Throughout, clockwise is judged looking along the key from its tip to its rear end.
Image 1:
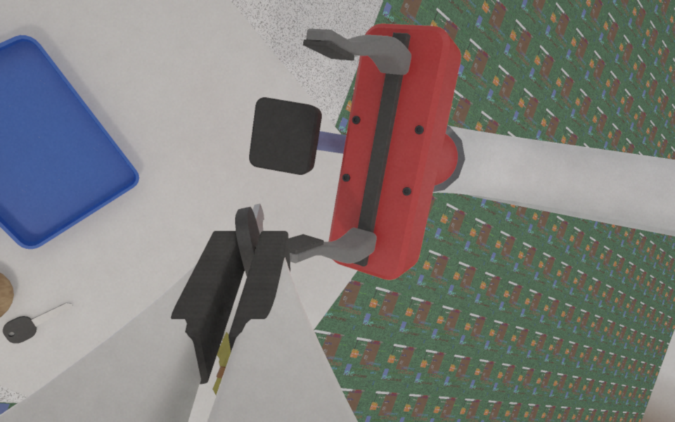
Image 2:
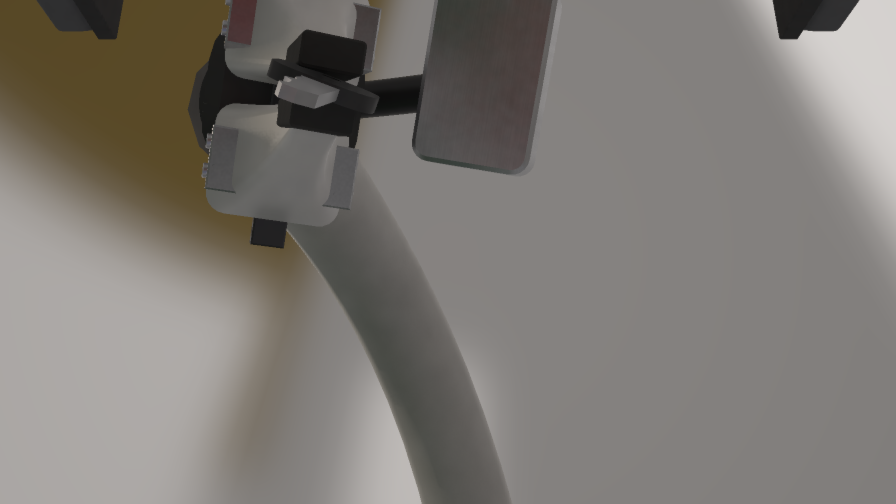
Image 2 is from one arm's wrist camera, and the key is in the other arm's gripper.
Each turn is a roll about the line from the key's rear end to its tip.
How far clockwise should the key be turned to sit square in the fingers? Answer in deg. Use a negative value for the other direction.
-11

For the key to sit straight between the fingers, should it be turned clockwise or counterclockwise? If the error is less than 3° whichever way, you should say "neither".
counterclockwise

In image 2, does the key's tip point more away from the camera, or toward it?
toward

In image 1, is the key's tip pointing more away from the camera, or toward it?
away
